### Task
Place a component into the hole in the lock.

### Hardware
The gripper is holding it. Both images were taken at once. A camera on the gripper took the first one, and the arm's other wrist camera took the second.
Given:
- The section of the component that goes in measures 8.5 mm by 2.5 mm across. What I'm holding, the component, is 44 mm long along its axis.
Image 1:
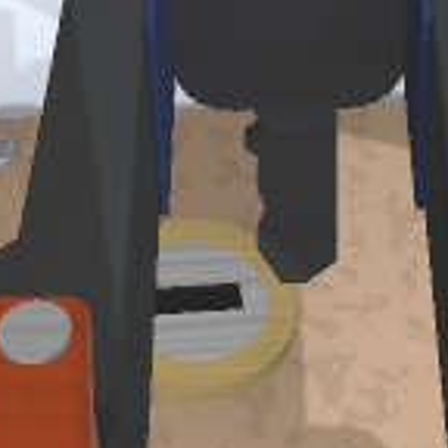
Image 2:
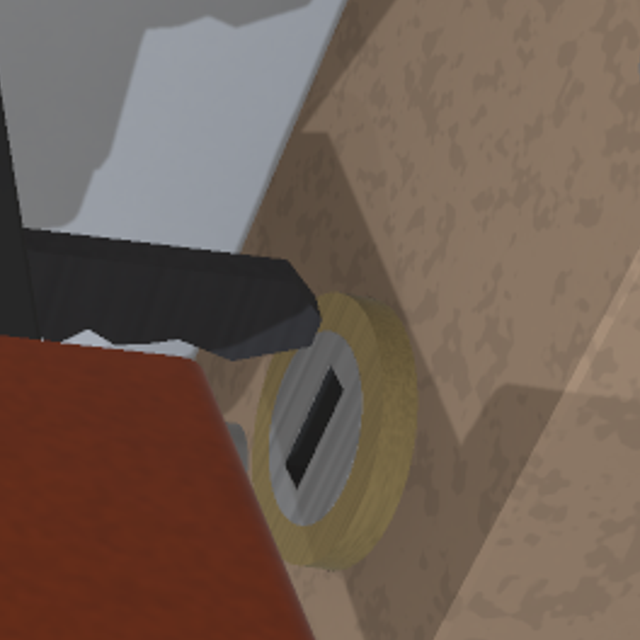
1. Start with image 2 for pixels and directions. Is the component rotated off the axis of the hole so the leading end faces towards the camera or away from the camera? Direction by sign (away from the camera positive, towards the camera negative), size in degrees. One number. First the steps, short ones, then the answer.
If it were straight, the component would be seen about 64° from end-on
It's seen about 71° from end-on
Its back end leans 71 - 64 = 7° away from the camera, so its leading end points towards the camera
=> -7
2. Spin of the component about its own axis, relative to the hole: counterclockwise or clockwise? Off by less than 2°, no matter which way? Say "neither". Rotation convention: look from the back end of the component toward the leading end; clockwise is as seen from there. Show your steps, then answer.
Across its leading end, its midline runs from (308, 334) to (318, 308)
Matched to the hole, that would run from (308, 336) to (318, 306)
So it's rolled about 9° clockwise
=> Clockwise
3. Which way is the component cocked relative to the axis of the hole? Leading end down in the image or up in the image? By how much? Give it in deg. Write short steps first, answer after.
Leading end at (313, 321)
10 mm back along its center line: (177, 305)
If it were straight, that would be at (184, 298)
The difference has a component of 7.4 px down in the image
At about 14.17 px/mm, that's 7.4 / 14.17 = 0.5 mm
Its back end leans asin(0.5 / 10) = 3° that way, so its leading end points up in the image
=> Up, 3°
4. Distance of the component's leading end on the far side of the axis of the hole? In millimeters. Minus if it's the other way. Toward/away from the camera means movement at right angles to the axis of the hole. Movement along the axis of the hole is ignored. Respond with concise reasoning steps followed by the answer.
Image 2: leading end at (313, 321), hole at (313, 428)
Image 1: leading end at (293, 272), hole at (194, 299)
Let g be the gap along the axis, d the offset away from image 2's camera, and s the offset downward in image 2
s ≈ -7.6 mm
In image 2 it looks 1.2 mm out along the axis: 0.9 g + 0.44 d + 0.01 s = 1.2
In image 1 it looks 9.3 mm across the axis (right is positive): -0.68 d - 0.73 s = 9.3
Solving: g = 4.1 mm, d = -5.5 mm
=> -5.5
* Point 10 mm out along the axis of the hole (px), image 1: (201, 234)
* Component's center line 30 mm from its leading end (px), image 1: (288, 42)
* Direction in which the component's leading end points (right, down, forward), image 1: [0.02, 0.77, 0.64]
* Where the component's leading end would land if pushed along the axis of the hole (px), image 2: (365, 330)
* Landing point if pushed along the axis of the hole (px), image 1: (289, 298)
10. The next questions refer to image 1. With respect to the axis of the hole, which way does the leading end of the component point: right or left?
Right
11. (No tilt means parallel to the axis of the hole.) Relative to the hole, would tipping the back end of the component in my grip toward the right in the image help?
Yes
